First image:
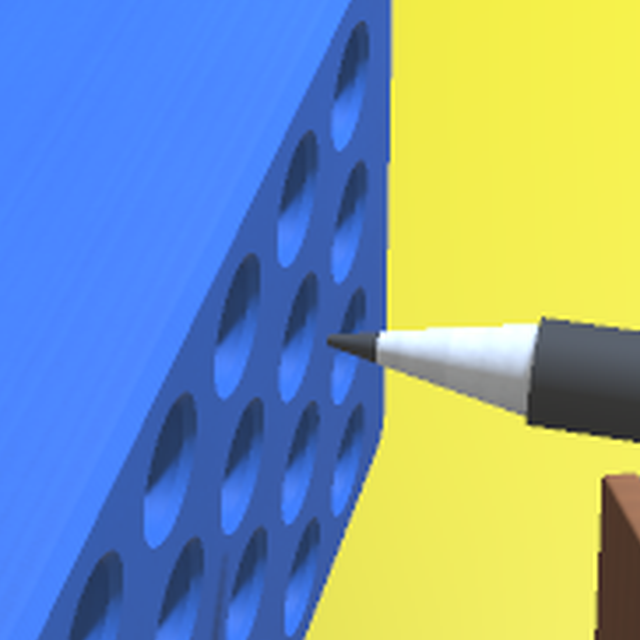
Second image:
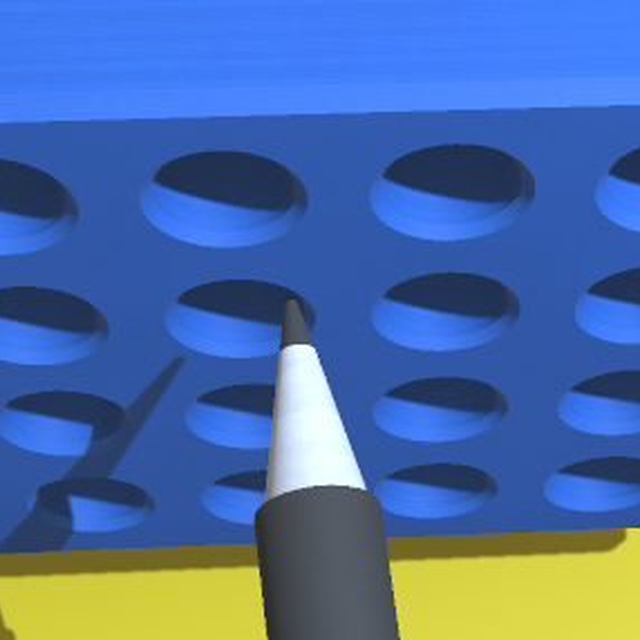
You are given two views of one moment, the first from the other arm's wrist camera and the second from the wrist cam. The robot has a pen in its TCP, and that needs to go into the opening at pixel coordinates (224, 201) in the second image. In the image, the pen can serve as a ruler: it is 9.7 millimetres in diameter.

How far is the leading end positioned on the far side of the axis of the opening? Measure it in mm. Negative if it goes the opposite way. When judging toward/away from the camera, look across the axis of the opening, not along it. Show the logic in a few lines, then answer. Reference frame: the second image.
The second image: leading end at (290, 303), opening at (224, 201)
The first image: leading end at (328, 340), opening at (238, 325)
Let g be the gap along the axis, d the offset away from the second image's camera, and s the offset to the right in the second image
s ≈ 5.0 mm
In the second image it looks 7.9 mm out along the axis: 0.82 g + 0.57 d - 0.01 s = 7.9
In the first image it looks -0.4 mm across the axis (down is positive): 0.74 d - 0.68 s = -0.4
Solving: g = 6.9 mm, d = 4.1 mm
So: 4.1

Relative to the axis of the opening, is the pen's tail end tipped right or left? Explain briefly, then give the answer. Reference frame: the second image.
Leading end at (290, 303)
20 mm back along its center line: (319, 530)
If it were straight, that would be at (298, 532)
The difference has a component of 21.5 px right
At about 13.32 px/mm, that's 21.5 / 13.32 = 1.6 mm
Its tail end leans asin(1.6 / 20) = 5° that way, so its leading end points left
So: Right
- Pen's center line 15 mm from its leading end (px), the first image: (494, 365)
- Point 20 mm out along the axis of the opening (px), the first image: (459, 372)
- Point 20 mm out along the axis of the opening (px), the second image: (228, 427)
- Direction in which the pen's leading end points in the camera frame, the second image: [-0.14, -0.92, 0.37]
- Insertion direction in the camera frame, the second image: [-0.06, -0.92, 0.38]
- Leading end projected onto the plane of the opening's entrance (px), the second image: (288, 230)
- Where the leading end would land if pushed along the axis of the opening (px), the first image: (256, 325)
